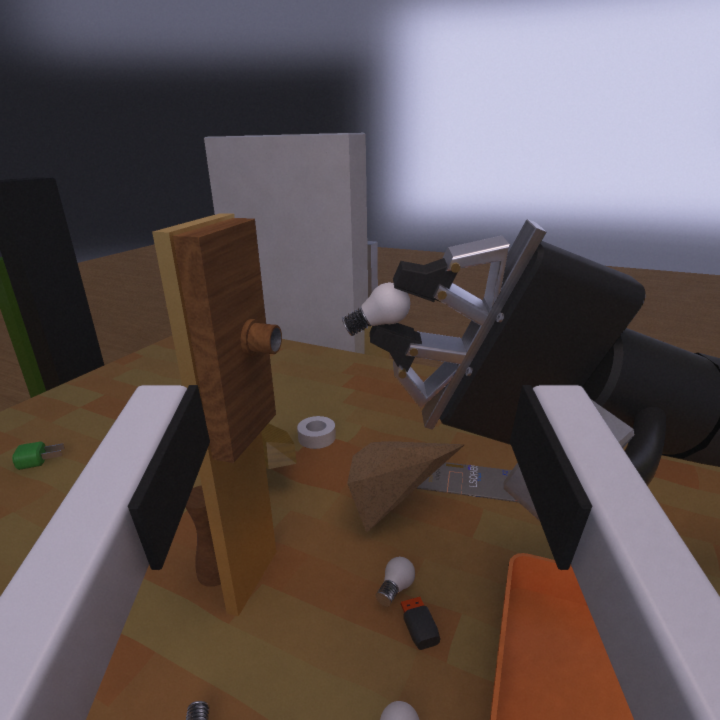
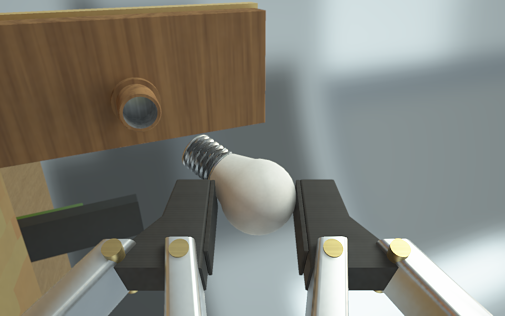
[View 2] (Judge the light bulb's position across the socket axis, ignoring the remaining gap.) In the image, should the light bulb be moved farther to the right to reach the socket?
No
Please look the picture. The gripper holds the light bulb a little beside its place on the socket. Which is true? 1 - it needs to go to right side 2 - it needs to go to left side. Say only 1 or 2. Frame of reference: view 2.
2
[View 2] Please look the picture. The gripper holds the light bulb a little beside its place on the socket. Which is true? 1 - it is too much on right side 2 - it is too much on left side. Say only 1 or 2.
1
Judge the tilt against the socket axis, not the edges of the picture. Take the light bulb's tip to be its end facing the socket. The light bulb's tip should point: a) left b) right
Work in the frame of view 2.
b
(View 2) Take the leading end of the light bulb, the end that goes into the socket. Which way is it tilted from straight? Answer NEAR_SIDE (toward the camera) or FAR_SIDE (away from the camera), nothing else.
NEAR_SIDE
